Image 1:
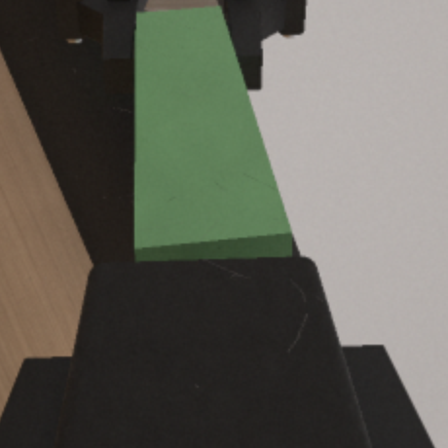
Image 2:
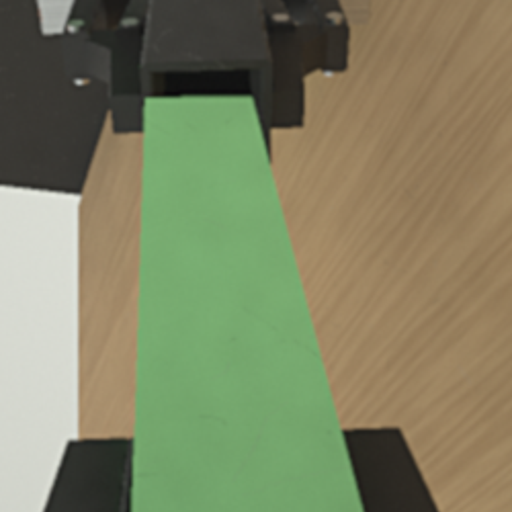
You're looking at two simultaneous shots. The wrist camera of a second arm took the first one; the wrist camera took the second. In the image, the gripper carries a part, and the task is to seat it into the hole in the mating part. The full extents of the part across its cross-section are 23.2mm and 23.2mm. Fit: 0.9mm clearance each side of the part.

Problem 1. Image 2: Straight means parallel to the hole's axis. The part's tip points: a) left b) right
a
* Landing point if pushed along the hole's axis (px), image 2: (198, 119)
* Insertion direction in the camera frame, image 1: [0.04, 0.34, -0.94]
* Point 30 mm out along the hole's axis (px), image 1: (199, 237)
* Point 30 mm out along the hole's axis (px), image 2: (209, 192)
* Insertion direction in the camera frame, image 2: [-0.03, -0.51, 0.86]
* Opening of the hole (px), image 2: (208, 118)
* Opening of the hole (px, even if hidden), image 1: (204, 353)
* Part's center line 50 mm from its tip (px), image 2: (212, 283)
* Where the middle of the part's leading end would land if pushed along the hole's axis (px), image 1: (221, 353)

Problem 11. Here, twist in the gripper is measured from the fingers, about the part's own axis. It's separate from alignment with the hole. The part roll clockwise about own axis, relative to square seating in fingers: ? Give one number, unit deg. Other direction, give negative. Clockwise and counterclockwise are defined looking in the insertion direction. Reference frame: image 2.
3
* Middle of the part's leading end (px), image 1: (217, 302)
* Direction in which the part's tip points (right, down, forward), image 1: [0.09, 0.41, -0.91]
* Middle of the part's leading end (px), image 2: (198, 144)

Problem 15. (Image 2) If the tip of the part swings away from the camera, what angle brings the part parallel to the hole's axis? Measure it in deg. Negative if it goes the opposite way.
-5

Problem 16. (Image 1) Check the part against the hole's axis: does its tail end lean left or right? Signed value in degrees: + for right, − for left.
-3

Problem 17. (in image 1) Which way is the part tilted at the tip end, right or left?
Right
